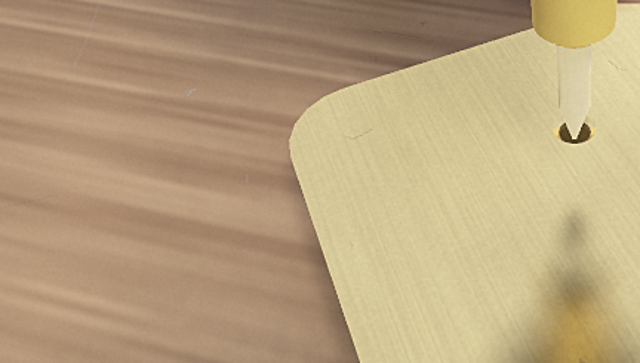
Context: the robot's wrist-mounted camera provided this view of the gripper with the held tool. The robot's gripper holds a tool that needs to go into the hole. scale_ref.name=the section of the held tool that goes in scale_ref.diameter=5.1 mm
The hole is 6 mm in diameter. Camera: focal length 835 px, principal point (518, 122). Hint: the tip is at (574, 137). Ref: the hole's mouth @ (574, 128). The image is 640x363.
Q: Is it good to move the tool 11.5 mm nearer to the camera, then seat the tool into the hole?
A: No. That move goes the wrong way. Move the tool 11.5 mm further from the camera. Then push it straight in.
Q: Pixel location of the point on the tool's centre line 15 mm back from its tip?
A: (574, 70)
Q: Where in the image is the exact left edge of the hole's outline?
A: (558, 128)
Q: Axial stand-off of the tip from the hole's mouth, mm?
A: 9.4 mm
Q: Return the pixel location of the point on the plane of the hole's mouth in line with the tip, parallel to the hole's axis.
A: (574, 175)
